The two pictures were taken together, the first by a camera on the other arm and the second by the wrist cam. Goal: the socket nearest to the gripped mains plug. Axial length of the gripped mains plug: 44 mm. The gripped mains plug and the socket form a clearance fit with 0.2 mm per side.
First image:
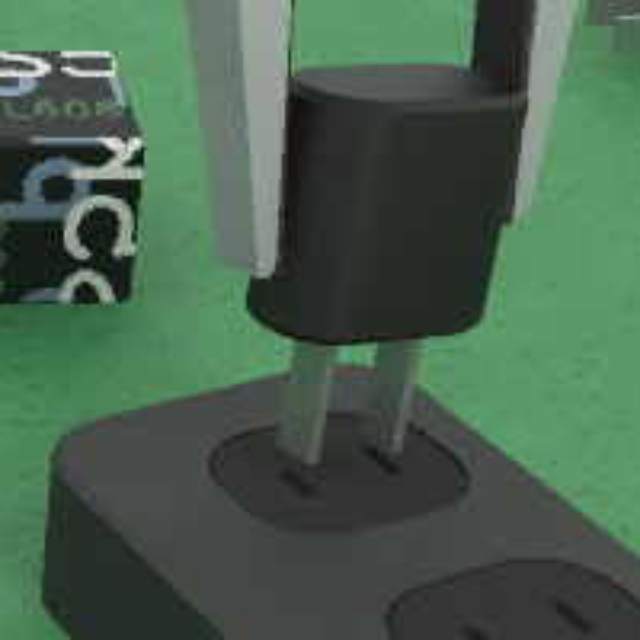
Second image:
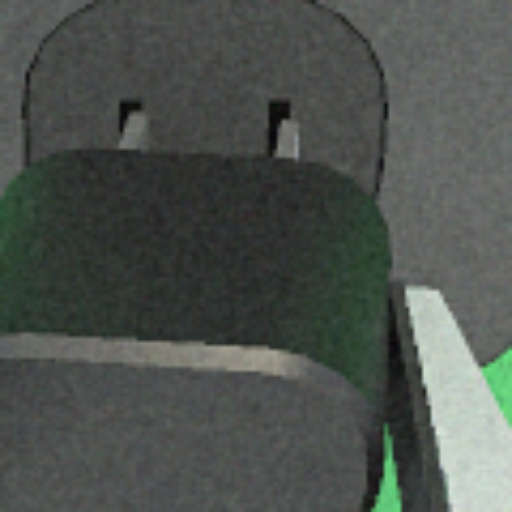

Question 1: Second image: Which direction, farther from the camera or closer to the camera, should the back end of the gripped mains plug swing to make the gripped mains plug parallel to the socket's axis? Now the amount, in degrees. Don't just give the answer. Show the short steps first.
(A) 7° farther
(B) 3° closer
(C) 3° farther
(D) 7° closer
If it were straight, the gripped mains plug would be seen about 20° from end-on
It's seen about 27° from end-on
Its back end leans 27 - 20 = 7° farther from the camera, so its tip points closer to the camera
So: D
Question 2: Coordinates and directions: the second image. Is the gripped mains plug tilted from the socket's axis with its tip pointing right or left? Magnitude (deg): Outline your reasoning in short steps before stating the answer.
Tip at (214, 149)
30 mm back along its center line: (171, 342)
If it were straight, that would be at (225, 297)
The difference has a component of 57.5 px left
At about 14.38 px/mm, that's 57.5 / 14.38 = 4.0 mm
Its back end leans asin(4.0 / 30) = 8° that way, so its tip points right
So: Right, 8°
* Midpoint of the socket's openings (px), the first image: (338, 471)
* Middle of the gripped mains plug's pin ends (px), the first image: (338, 452)
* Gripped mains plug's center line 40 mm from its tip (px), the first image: (401, 118)
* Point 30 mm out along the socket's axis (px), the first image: (378, 244)
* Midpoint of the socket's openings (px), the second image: (204, 138)
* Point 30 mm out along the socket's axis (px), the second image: (213, 281)
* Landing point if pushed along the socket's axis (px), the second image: (213, 137)
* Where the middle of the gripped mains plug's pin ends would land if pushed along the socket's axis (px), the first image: (334, 473)
